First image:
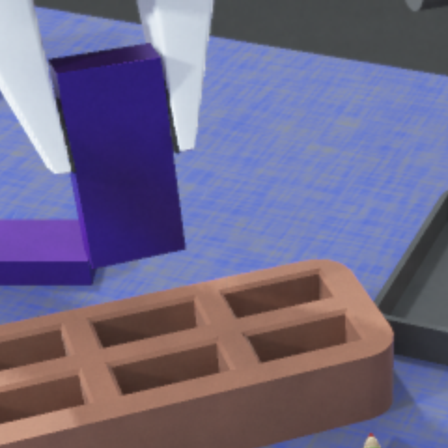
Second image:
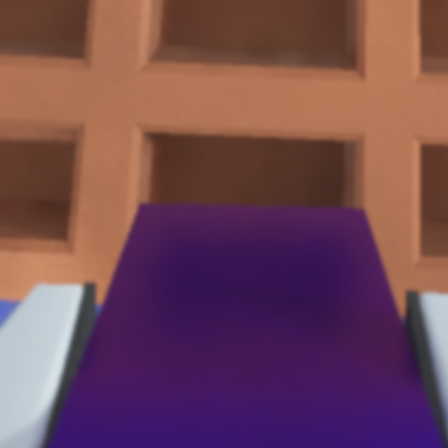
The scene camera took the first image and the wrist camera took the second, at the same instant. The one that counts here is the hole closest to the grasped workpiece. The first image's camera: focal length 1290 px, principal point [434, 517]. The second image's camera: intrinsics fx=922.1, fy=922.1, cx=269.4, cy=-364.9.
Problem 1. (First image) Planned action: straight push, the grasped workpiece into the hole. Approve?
Yes. It's lined up and straight, so guide it straight in.
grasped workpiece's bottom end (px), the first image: [135, 251]
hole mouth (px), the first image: [149, 321]
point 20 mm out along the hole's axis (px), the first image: [141, 268]
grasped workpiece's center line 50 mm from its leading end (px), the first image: [111, 98]
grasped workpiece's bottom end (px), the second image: [250, 252]
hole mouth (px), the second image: [246, 194]
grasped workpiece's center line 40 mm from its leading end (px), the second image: [247, 429]
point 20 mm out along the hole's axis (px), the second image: [244, 238]
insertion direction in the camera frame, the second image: [-0.01, 0.28, 0.96]
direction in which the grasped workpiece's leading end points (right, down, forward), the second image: [-0.01, 0.26, 0.97]
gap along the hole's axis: 27.0 mm
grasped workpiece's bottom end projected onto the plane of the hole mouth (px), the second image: [252, 190]
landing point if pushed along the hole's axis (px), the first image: [146, 322]
